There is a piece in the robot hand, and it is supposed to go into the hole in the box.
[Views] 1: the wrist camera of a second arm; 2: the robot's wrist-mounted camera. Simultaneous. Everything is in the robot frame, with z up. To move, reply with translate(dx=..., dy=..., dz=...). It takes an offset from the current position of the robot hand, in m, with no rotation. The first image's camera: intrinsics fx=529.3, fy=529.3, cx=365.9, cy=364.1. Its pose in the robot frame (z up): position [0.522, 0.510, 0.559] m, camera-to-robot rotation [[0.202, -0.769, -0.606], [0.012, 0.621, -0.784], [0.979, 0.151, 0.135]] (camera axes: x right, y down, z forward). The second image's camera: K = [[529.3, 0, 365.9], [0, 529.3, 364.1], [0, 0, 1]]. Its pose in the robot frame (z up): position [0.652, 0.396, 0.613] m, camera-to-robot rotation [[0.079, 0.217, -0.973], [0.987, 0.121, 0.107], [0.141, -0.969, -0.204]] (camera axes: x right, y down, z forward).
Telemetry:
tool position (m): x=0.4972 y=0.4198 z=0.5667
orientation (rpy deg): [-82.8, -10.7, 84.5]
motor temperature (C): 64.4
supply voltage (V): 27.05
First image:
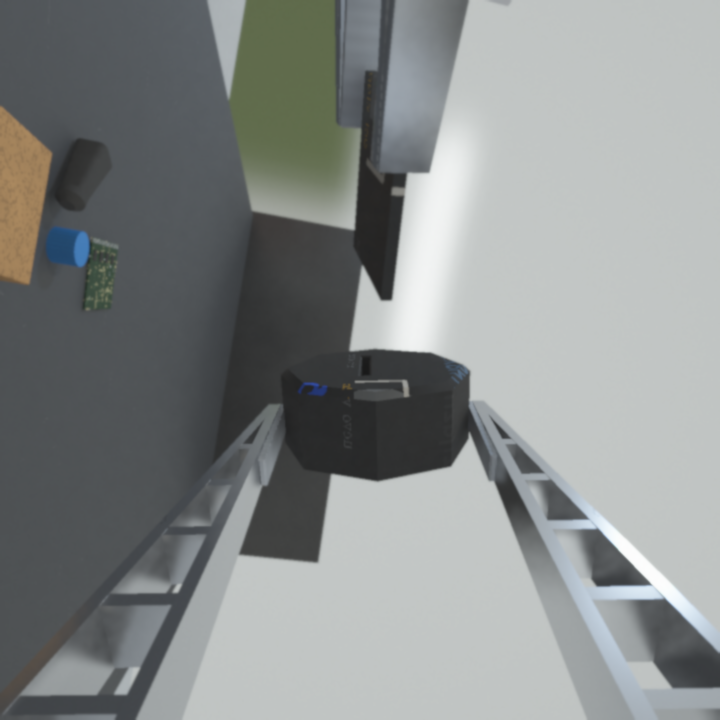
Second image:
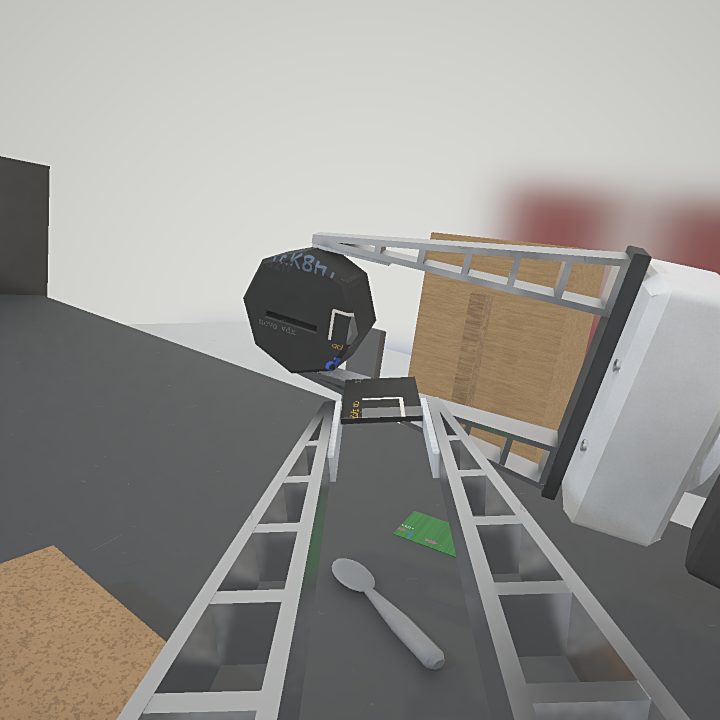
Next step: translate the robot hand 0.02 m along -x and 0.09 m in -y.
translate(dx=-0.0200, dy=-0.0900, dz=0.0000)

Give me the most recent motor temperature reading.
64.4 C

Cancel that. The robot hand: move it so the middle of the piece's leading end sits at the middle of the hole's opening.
translate(dx=-0.0491, dy=-0.0349, dz=0.0094)
